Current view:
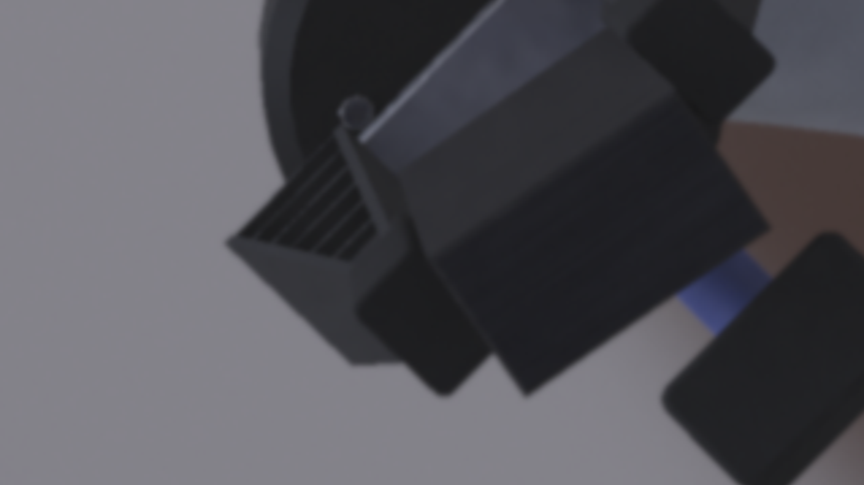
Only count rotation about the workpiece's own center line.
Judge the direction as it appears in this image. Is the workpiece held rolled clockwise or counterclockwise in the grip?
Clockwise
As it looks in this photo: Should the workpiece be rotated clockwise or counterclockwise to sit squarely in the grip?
Counterclockwise
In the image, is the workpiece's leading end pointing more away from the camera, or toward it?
Toward
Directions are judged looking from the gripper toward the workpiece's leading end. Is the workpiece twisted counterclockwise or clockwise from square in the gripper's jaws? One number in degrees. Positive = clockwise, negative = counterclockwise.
-10.7
